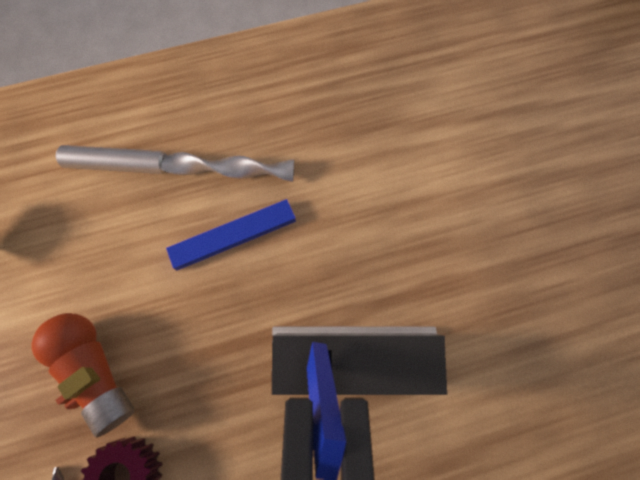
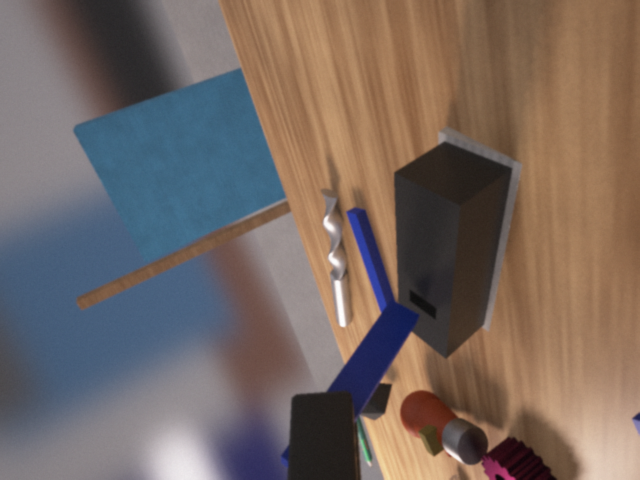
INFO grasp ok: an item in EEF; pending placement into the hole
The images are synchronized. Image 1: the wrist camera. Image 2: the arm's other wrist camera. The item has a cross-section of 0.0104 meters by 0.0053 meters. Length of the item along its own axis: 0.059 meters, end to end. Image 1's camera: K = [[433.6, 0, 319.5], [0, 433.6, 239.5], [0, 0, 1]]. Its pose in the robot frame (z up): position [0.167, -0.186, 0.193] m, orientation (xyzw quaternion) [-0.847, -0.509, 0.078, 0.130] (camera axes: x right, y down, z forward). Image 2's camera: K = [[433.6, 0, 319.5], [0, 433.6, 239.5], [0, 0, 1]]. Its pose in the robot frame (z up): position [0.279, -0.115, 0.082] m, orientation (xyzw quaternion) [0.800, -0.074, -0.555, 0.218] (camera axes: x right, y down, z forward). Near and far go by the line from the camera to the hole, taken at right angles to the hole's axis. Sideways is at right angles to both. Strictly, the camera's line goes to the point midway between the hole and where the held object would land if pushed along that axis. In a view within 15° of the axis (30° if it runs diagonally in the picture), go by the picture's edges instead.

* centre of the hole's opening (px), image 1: [324, 365]
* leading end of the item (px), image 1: [316, 356]
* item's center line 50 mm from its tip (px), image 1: [327, 436]
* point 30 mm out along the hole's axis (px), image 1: [325, 377]
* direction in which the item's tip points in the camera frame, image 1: [-0.06, -0.15, 0.99]
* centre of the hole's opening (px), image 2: [422, 304]
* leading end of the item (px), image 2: [403, 311]
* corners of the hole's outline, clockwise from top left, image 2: [409, 289], [436, 308], [435, 320], [409, 300]
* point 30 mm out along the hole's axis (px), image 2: [353, 360]
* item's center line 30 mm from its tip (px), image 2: [357, 381]
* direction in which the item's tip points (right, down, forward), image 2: [0.56, -0.57, 0.60]
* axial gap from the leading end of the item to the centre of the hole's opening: 4.8 mm
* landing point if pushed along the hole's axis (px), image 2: [413, 303]
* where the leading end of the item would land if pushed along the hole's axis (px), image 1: [316, 355]
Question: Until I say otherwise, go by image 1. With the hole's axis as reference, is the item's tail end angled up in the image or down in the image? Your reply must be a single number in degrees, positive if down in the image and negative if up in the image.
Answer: 18
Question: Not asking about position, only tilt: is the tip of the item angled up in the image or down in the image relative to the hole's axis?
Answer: up
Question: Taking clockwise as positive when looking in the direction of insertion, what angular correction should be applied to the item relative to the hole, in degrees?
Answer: -11°
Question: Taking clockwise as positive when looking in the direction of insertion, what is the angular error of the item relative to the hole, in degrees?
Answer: 11°
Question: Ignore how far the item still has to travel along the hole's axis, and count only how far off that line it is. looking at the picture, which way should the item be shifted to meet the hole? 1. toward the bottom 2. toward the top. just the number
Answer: 1
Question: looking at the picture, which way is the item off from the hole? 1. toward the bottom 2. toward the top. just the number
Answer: 2
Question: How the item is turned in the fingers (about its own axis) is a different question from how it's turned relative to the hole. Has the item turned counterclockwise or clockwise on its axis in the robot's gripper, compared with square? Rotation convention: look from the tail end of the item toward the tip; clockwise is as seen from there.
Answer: clockwise
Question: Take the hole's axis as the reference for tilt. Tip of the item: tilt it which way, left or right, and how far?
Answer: 4° to the right
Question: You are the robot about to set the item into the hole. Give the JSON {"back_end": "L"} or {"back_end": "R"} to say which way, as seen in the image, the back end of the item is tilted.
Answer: {"back_end": "R"}
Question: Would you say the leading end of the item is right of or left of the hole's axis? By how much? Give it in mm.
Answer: left, 2.8 mm
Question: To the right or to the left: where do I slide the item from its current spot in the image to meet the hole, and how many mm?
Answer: To the right, 2.8 mm
